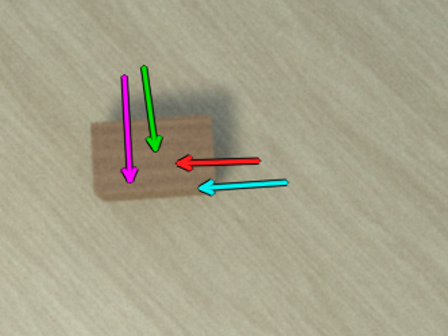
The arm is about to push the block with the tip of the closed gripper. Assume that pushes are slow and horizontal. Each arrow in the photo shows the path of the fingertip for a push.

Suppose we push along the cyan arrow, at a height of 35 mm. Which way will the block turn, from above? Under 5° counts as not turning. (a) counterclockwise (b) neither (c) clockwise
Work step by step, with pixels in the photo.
The push goes from (285, 182) to (201, 188).
In the photo, it goes mostly left.
The center of mass is at (155, 160). Projected to the push's height, it's at (153, 156).
The push's line passes below the center of mass.
Pushing left, below the center of mass, turns it clockwise.
Answer: c
